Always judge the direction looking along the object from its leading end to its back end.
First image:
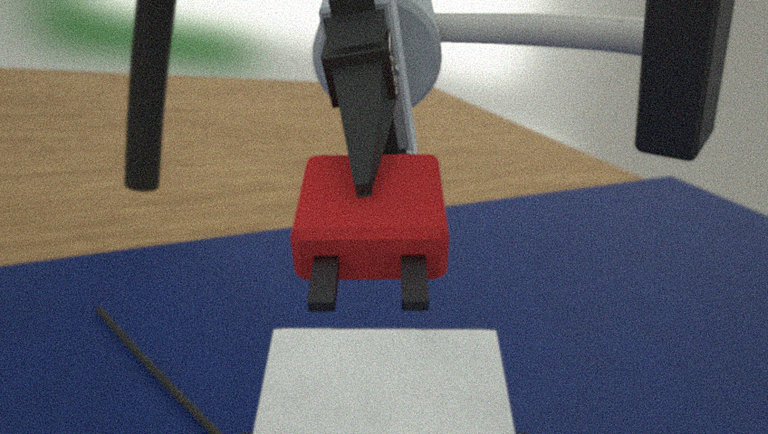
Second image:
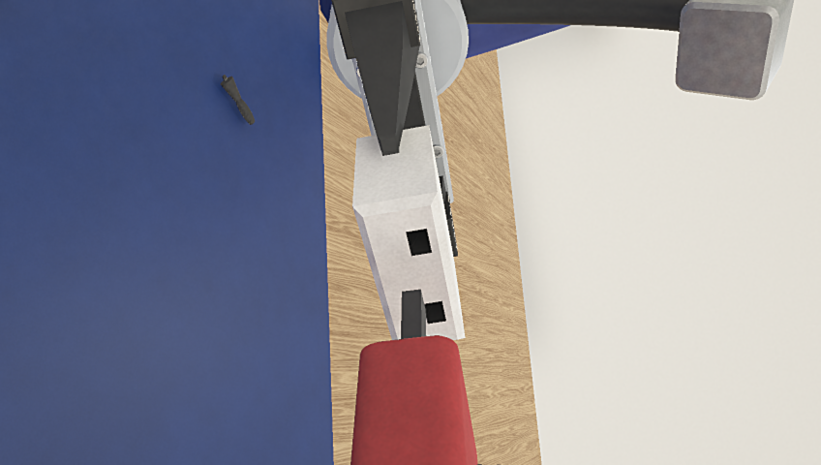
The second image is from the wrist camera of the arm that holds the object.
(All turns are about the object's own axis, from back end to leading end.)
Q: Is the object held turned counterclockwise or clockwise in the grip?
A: Clockwise
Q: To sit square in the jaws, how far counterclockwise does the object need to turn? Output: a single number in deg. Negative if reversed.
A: 8
